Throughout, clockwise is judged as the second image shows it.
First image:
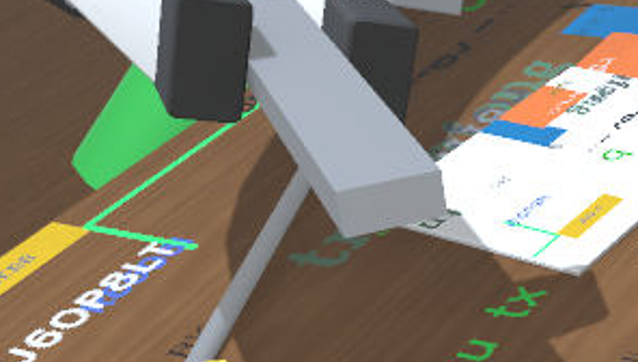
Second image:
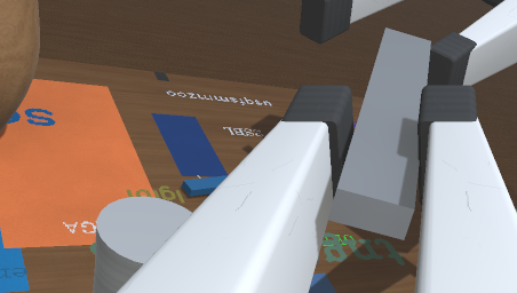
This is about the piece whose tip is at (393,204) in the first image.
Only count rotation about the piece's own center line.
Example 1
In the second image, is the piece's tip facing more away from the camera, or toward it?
away

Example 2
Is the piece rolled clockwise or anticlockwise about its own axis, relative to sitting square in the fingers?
clockwise

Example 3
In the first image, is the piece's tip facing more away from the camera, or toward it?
toward

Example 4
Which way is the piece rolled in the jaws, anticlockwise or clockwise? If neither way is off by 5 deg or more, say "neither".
clockwise
